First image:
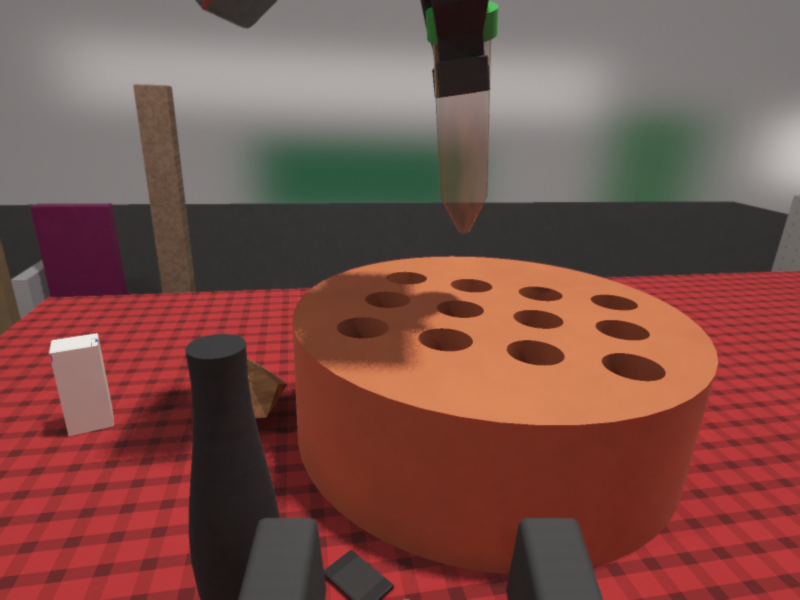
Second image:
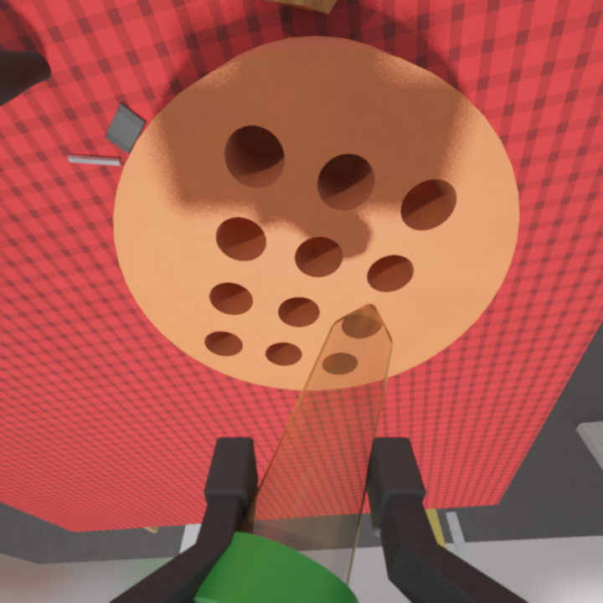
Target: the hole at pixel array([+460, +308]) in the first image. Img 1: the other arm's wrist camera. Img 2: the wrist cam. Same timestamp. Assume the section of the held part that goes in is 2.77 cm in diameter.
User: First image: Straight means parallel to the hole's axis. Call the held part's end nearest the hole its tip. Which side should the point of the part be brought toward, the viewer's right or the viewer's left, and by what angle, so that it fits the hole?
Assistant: The viewer's left, 4°

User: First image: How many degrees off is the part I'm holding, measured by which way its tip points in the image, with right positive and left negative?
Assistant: 4°

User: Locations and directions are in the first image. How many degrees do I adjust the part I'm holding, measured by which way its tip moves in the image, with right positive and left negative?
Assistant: -4°

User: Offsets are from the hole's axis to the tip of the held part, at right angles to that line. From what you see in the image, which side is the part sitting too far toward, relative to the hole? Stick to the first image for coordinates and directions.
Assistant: The left

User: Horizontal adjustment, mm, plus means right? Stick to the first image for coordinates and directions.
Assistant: 1.3 mm

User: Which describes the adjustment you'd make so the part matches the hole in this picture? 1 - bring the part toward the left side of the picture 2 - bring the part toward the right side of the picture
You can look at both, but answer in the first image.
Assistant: 2

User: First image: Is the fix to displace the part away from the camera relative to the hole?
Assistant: No

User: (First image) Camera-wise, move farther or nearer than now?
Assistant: Nearer

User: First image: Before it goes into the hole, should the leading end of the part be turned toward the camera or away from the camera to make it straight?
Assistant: toward
